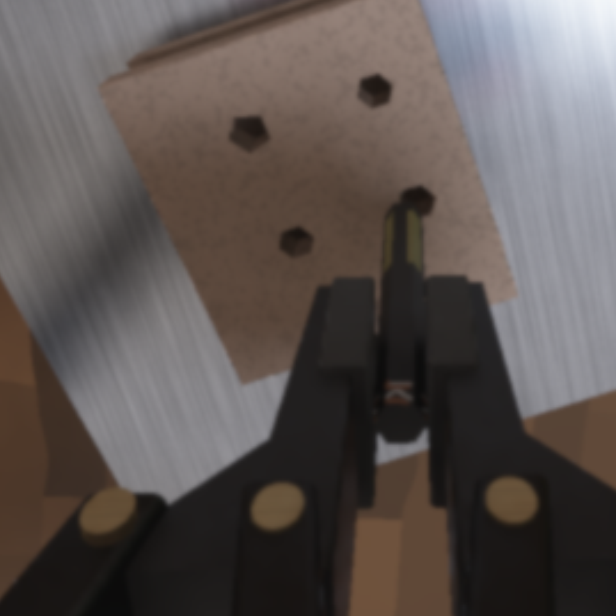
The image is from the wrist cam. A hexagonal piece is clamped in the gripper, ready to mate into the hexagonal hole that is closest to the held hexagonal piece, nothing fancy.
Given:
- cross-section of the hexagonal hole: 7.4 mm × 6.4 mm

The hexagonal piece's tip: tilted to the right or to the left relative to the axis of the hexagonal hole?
right
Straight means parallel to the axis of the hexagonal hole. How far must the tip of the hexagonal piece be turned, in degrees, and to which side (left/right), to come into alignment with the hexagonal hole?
2 degrees, left
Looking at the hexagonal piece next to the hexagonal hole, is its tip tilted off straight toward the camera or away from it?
Its tip is tilted off toward the camera.
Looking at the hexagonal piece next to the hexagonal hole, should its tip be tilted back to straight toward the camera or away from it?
Its tip should be tilted back away from the camera.
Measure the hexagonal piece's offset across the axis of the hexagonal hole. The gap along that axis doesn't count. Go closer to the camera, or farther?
Closer.
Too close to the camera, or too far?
Too far.
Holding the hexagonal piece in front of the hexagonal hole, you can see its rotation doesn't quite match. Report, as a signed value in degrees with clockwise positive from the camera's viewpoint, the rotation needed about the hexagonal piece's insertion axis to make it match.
-18 degrees
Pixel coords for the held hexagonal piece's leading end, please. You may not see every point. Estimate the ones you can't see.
(403, 216)
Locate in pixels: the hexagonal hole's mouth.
(416, 203)
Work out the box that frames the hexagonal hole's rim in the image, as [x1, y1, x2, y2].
[398, 186, 434, 219]
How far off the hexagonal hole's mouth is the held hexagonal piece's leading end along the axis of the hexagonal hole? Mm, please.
1.8 mm
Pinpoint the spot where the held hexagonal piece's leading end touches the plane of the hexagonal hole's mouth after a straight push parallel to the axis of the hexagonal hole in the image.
(403, 212)
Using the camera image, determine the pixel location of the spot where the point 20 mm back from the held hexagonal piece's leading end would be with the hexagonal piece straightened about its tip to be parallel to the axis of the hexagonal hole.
(406, 279)
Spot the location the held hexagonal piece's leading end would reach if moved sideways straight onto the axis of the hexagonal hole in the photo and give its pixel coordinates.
(417, 207)
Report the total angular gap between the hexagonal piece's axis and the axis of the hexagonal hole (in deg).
4
